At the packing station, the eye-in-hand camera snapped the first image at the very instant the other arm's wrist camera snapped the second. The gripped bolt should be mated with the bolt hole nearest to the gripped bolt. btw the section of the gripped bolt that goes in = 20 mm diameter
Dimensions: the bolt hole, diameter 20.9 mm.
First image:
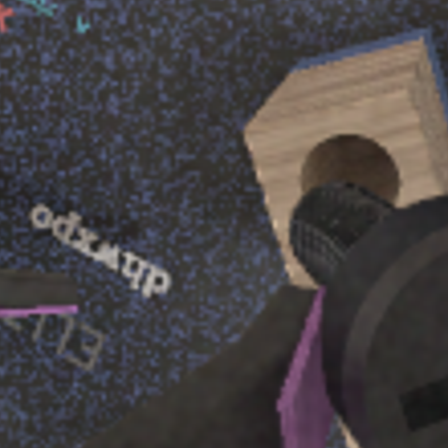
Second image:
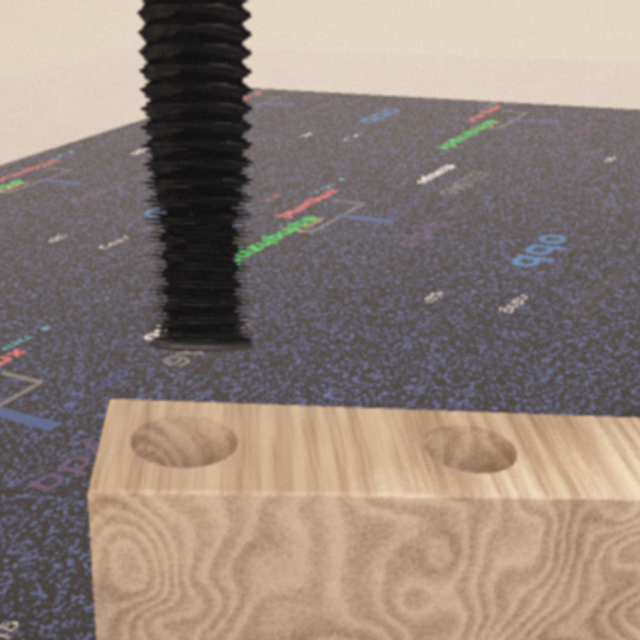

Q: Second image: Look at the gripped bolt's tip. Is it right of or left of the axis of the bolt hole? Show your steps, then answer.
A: Tip at x=202, y=347, bolt hole at x=184, y=440
Gap along the axis ≈ 21.4 mm
Pushed straight in, it lands at x=201, y=443
Its miss has a component of 16.2 px right
Scale that way ≈ 5.15 px/mm
Offset = 16.2 / 5.15 = 3.1 mm
Answer: Right

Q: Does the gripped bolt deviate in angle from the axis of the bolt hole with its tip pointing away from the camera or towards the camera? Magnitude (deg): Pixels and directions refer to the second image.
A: Towards, 20°

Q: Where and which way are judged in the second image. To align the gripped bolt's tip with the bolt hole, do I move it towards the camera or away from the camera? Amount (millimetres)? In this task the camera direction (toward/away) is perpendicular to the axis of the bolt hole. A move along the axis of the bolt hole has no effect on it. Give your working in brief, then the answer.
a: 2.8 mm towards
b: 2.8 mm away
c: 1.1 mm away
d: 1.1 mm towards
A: The second image: tip at x=202, y=347, bolt hole at x=184, y=440
The first image: tip at x=337, y=229, bolt hole at x=349, y=182
Let g be the gap along the axis, d the offset away from the second image's camera, and s the offset to the right in the second image
s ≈ 3.1 mm
In the second image it looks 17.8 mm out along the axis: 0.86 g + 0.5 d = 17.8
In the first image it looks 1.0 mm across the axis (right is positive): 0.79 d + 0.61 s = 1.0
Solving: g = 21.4 mm, d = -1.1 mm
Answer: c

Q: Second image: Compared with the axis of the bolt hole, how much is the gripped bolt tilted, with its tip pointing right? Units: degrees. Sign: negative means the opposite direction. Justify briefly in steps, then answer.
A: Tip at x=202, y=347
50 mm back along its center line: x=196, y=69
If it were straight, that would be at x=205, y=69
The difference has a component of 8.4 px left
At about 6.07 px/mm, that's 8.4 / 6.07 = 1.4 mm
Its rear end leans asin(1.4 / 50) = 2° that way, so its tip points right
Answer: 2
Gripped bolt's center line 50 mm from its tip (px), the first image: x=409, y=291
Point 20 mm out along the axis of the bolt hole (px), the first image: x=339, y=211
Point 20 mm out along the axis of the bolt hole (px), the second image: x=185, y=350
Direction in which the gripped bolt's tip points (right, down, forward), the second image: [-0.03, 0.98, 0.19]
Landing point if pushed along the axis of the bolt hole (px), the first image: x=349, y=197
